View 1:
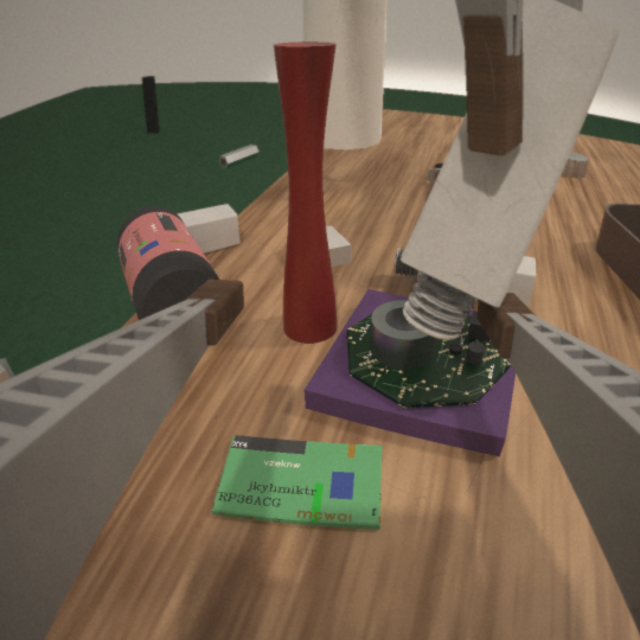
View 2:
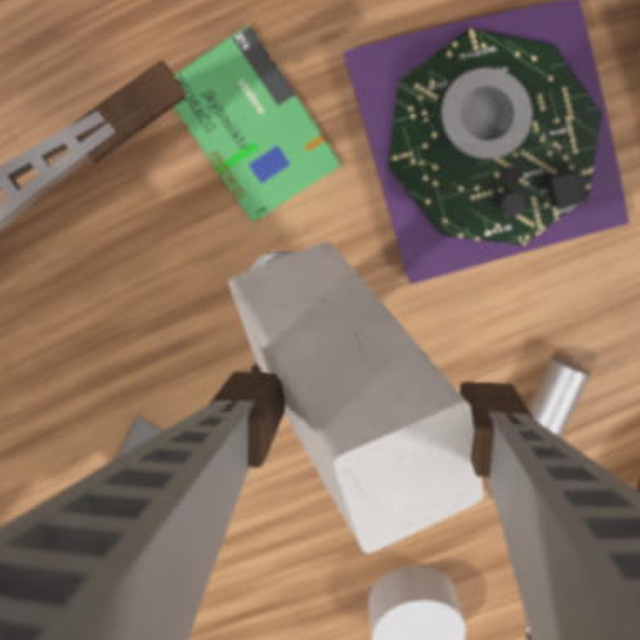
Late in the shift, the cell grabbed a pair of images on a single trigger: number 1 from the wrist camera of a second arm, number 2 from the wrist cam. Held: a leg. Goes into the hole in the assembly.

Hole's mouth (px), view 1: (405, 318)
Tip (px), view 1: (430, 323)
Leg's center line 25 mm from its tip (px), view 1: (473, 233)
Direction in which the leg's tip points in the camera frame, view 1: [-0.36, 0.86, 0.35]
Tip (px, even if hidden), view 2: (276, 279)
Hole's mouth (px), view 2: (487, 113)
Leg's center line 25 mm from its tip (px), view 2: (307, 324)
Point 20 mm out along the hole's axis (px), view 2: (503, 113)
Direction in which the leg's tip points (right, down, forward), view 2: [-0.40, -0.49, 0.78]
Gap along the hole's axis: 51.8 mm
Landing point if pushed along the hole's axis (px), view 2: (286, 242)
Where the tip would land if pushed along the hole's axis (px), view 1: (413, 455)
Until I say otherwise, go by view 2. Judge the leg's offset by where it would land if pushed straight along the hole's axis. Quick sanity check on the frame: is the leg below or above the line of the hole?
Below
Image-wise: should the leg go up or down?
Up
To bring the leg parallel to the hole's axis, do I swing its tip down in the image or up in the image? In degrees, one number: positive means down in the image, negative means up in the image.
11
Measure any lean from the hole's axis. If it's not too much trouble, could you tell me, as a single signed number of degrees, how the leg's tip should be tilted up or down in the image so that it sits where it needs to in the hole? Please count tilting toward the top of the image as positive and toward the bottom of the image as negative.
-11°
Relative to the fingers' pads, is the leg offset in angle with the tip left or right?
Left
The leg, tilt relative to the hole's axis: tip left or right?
Left
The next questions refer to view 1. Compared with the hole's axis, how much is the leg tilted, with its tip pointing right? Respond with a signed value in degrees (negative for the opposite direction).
-18
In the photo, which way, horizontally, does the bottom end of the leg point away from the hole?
Left
